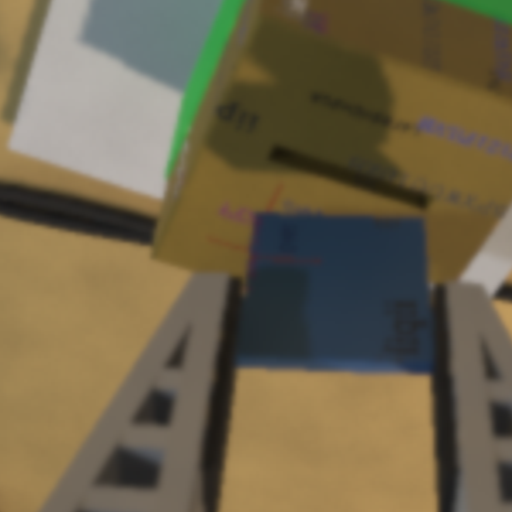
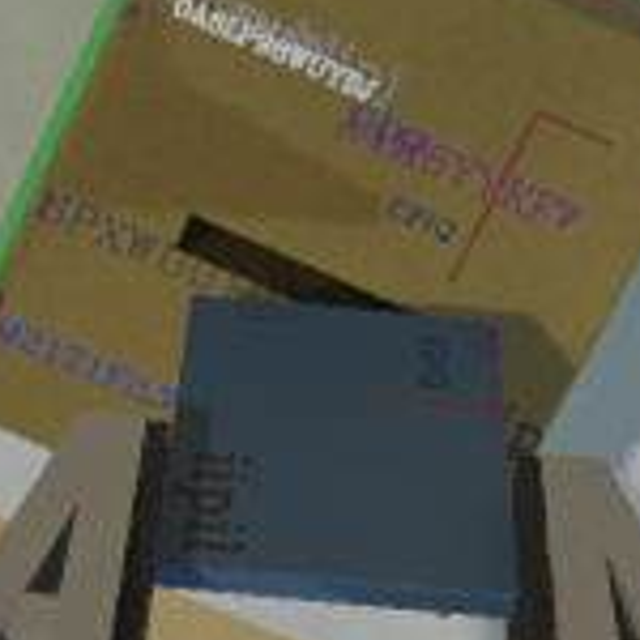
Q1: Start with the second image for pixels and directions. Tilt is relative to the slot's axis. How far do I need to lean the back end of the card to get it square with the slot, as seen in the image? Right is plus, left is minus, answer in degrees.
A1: 3°
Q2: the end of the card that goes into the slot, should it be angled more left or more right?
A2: left
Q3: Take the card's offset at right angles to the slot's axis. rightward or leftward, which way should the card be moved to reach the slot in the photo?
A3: leftward
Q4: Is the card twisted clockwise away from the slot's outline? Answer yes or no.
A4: No
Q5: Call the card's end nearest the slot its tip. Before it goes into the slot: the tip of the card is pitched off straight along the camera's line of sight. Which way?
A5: Toward the lens
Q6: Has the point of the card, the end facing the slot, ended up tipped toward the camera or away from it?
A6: Toward the camera
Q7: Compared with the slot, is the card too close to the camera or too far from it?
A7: Too close
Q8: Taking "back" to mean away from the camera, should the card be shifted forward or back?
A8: back
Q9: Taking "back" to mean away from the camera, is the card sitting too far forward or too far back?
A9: too far forward
